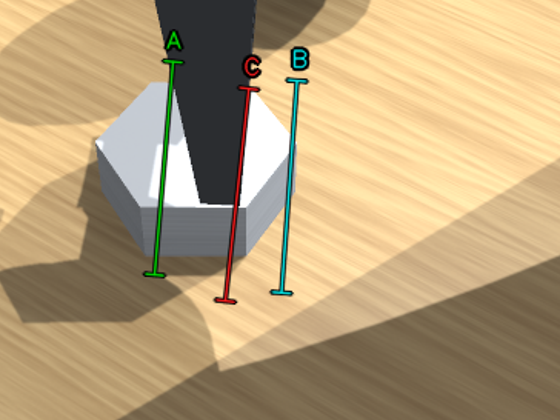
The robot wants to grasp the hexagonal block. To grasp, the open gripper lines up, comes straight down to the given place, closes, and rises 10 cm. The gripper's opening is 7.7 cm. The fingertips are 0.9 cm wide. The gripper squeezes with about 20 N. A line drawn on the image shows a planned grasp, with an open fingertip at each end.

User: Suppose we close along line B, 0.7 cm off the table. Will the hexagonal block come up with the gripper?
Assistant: No
